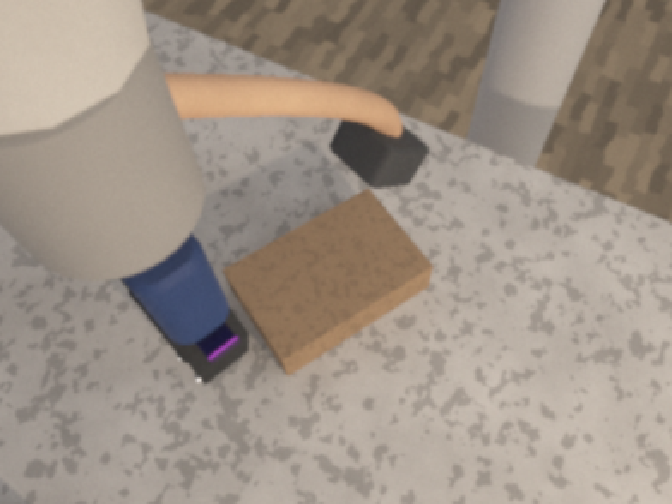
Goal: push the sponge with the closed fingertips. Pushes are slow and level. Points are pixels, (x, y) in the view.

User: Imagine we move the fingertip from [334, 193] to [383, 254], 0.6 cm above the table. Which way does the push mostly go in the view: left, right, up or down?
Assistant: down

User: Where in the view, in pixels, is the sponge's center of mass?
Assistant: [329, 278]

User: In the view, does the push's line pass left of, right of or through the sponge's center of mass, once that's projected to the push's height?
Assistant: Right of it

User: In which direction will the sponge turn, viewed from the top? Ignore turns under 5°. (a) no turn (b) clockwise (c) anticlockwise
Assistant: b
